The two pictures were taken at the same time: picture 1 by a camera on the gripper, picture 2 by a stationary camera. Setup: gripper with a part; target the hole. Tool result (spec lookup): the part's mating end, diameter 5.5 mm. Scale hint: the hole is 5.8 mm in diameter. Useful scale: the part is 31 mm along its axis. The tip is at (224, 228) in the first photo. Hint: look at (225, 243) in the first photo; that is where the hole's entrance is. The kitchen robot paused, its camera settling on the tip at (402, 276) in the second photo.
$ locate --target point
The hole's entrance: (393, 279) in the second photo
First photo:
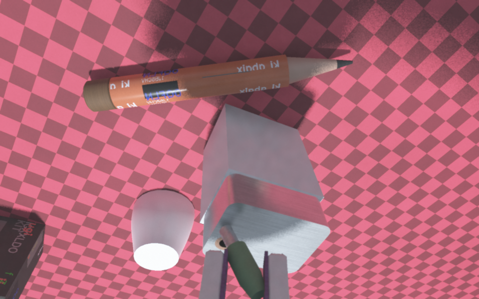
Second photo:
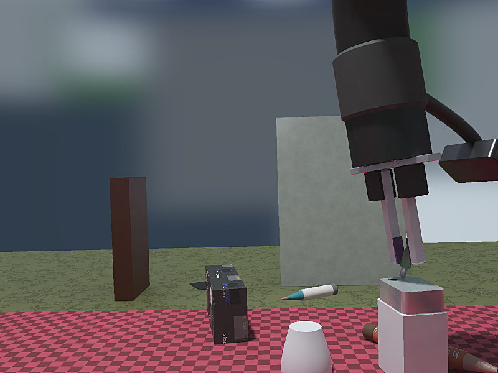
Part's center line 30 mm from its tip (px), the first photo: (257, 291)
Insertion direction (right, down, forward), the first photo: [-0.06, -0.59, 0.81]
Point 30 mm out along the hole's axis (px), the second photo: (393, 245)
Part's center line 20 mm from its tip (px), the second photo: (407, 257)
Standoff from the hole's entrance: 1 mm
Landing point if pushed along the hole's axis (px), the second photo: (402, 277)
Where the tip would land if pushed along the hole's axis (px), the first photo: (224, 226)
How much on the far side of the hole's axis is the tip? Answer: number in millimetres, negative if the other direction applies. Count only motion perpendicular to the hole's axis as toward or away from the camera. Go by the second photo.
8
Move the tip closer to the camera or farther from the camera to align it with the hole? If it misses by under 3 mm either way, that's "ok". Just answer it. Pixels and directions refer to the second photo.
Closer
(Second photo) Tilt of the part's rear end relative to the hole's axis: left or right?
Right
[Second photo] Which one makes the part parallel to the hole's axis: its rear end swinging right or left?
Left
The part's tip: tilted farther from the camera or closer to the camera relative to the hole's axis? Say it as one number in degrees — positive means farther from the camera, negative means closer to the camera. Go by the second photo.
15
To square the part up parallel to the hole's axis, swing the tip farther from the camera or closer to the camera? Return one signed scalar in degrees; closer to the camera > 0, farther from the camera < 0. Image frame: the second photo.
15
